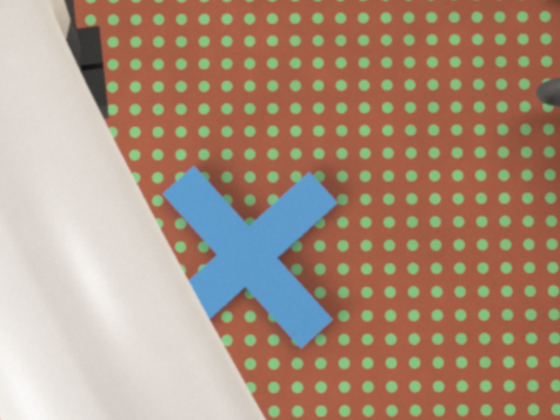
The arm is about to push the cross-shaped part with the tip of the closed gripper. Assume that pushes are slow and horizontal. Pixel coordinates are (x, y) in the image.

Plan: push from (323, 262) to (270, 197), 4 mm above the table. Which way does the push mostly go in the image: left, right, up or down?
up

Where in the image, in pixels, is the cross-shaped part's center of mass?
(247, 256)

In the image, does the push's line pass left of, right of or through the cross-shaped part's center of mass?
Right of it

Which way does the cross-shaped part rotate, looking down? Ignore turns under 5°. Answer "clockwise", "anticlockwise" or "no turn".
anticlockwise
